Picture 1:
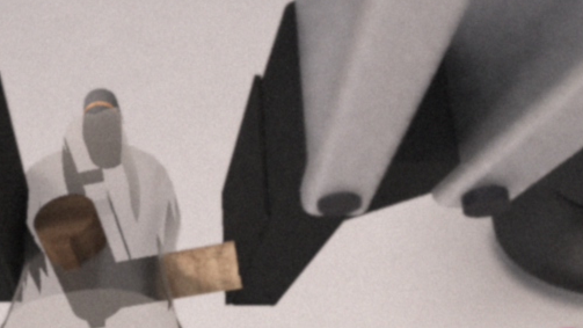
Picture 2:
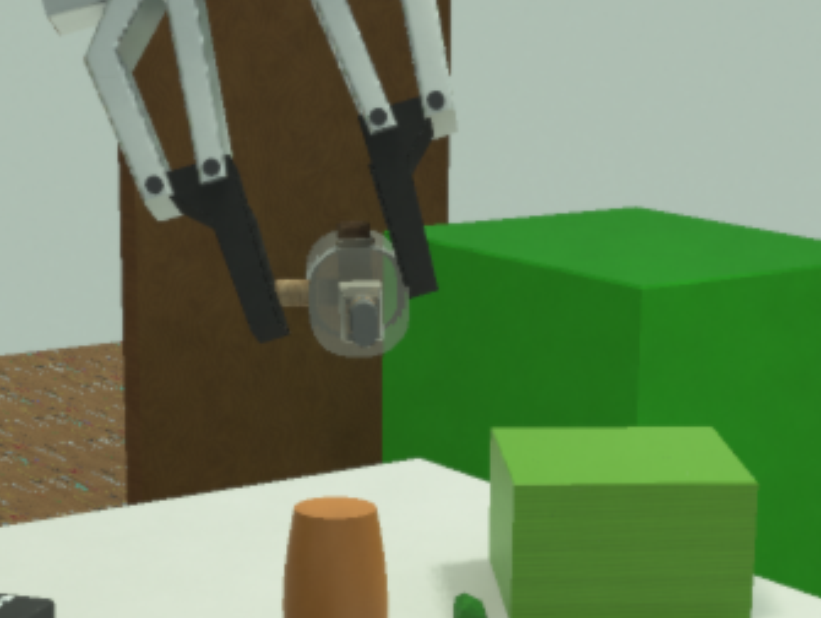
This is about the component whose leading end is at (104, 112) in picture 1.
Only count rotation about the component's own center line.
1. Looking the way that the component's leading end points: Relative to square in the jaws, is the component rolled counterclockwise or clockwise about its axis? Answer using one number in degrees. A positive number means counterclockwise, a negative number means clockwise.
14.8
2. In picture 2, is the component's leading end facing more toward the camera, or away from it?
toward
